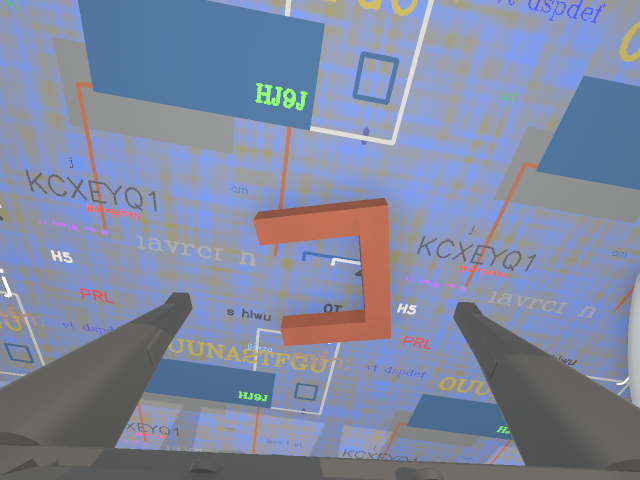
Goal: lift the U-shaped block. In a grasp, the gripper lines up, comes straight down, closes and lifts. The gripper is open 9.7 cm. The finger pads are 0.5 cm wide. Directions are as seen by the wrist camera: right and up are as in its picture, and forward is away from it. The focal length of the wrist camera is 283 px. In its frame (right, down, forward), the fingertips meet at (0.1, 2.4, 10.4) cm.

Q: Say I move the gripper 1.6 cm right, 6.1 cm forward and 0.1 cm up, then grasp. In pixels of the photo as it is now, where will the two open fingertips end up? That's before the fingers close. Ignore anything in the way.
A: (266, 277) and (432, 282)

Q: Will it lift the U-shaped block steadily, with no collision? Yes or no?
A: Yes
